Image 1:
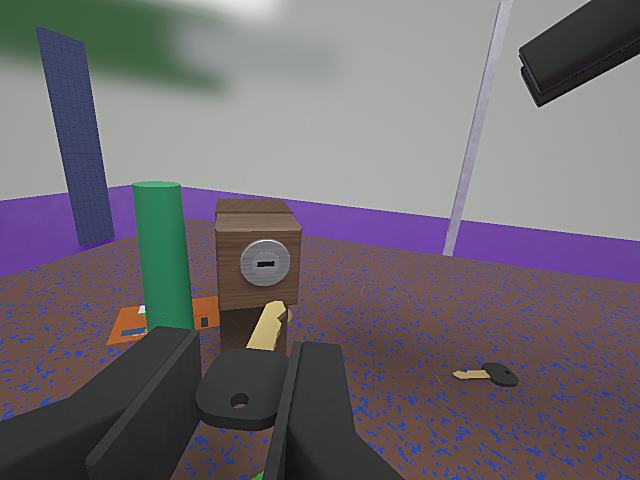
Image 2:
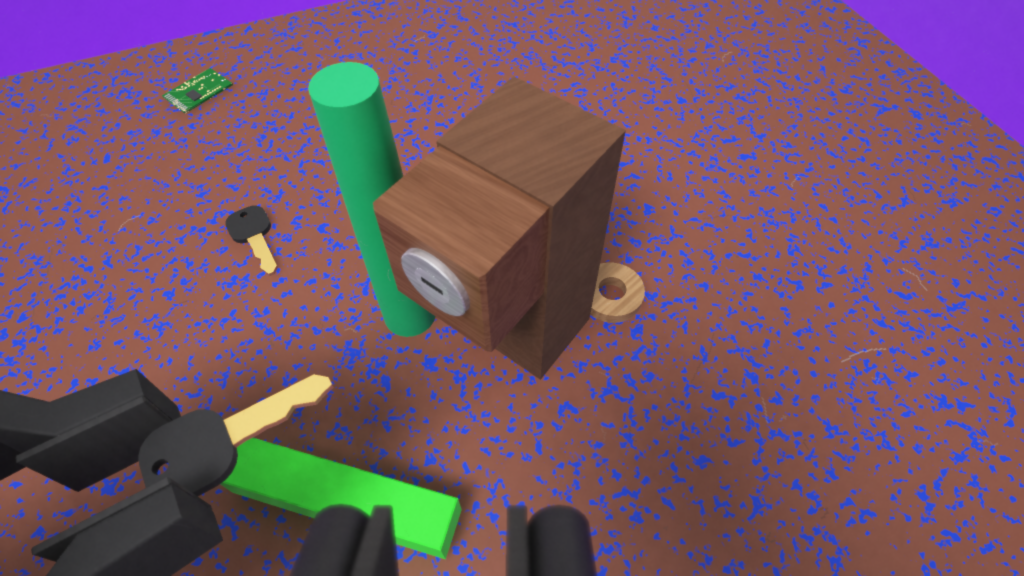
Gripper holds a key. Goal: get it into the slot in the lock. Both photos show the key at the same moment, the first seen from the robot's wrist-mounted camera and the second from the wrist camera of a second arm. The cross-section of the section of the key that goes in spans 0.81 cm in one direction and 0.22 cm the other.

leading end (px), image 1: [279, 303]
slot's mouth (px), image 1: [266, 264]
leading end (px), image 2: [330, 382]
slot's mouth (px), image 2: [432, 285]
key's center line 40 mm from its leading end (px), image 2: [183, 458]
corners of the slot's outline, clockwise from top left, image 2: [420, 276], [442, 290], [443, 295], [422, 281]
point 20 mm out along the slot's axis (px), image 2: [386, 331]
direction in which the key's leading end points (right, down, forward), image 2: [0.85, -0.44, 0.31]
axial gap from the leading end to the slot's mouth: 41.5 mm
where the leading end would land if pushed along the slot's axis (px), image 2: [431, 282]
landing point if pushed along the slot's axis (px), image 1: [266, 260]
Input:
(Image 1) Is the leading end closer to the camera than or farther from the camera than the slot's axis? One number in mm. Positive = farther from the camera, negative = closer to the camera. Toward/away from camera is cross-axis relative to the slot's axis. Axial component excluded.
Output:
-1.8
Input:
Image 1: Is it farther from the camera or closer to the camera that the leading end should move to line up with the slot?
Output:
farther
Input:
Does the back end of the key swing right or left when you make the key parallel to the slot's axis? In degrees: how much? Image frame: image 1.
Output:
right, 19°
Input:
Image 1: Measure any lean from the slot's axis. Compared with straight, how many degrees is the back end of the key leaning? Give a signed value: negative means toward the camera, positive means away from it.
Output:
-7°
